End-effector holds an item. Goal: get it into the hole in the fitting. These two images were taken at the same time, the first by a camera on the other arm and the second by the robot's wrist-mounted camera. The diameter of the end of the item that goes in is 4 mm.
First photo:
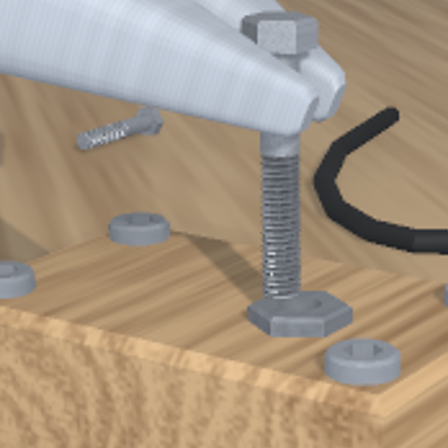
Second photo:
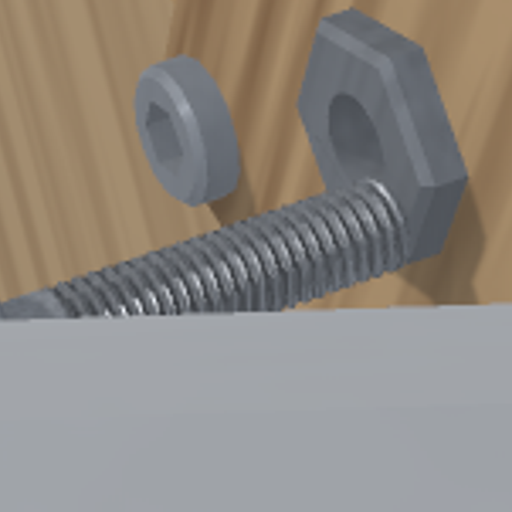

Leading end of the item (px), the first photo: (281, 293)
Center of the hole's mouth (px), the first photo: (300, 303)
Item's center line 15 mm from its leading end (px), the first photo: (280, 145)
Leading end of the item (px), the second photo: (384, 223)
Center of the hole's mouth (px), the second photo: (355, 143)
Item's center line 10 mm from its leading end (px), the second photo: (160, 301)
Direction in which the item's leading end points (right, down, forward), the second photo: [0.92, -0.30, 0.27]
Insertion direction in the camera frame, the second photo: [0.92, -0.30, 0.27]
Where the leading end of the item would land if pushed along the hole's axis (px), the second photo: (388, 221)
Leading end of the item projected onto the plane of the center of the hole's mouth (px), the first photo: (281, 294)
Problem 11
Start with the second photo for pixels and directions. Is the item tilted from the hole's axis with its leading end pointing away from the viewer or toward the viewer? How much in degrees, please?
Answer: 0 deg
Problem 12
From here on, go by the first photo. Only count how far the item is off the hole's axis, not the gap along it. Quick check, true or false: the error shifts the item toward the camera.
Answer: False
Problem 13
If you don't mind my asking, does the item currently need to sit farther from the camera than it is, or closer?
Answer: closer
